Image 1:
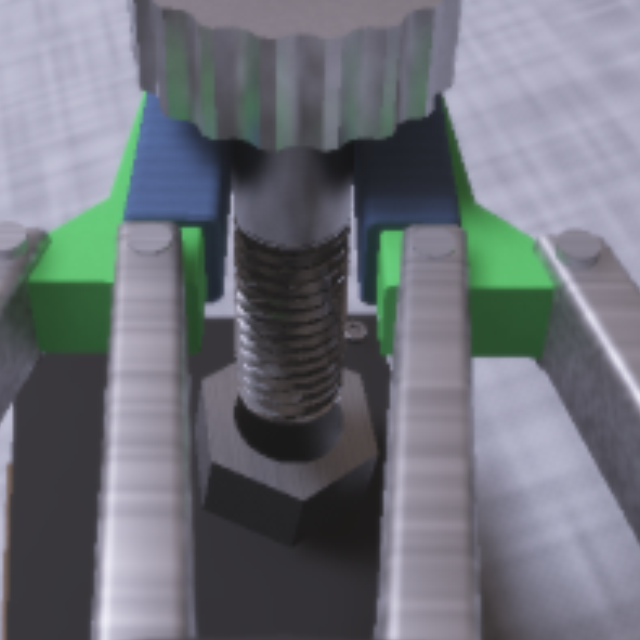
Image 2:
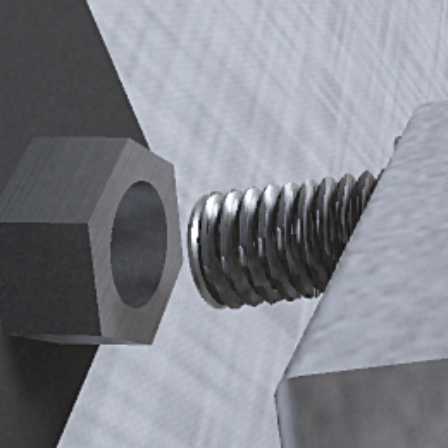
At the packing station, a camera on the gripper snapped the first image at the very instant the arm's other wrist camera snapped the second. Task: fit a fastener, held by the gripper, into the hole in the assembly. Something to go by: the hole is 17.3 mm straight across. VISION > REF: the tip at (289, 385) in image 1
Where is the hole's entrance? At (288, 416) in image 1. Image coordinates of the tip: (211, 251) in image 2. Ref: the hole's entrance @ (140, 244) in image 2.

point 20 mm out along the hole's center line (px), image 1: (307, 333)
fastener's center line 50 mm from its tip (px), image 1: (293, 111)
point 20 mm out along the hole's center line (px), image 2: (284, 246)
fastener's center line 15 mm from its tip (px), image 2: (321, 237)
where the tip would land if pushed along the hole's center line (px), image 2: (130, 250)
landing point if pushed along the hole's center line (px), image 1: (279, 430)

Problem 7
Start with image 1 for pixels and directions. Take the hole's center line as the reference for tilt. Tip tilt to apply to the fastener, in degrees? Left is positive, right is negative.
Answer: +8°

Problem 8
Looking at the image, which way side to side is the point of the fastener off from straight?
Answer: Right

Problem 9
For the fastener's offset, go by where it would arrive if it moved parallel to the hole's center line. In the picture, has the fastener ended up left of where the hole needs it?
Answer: Yes

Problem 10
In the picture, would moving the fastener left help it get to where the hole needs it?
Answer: No

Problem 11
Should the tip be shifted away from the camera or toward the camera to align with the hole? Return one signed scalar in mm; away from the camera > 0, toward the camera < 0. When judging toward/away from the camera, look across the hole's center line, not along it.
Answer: +3

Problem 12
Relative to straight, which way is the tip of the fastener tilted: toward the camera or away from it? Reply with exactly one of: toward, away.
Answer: toward

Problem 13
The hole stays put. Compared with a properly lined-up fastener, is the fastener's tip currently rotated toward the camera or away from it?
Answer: The tip is rotated 3° toward the camera.
